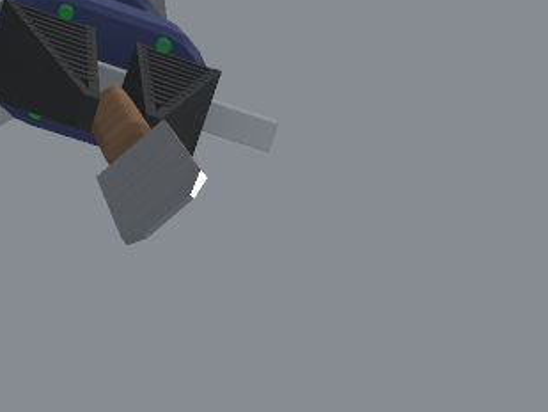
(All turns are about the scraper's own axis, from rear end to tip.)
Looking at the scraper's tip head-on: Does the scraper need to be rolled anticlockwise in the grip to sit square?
Yes
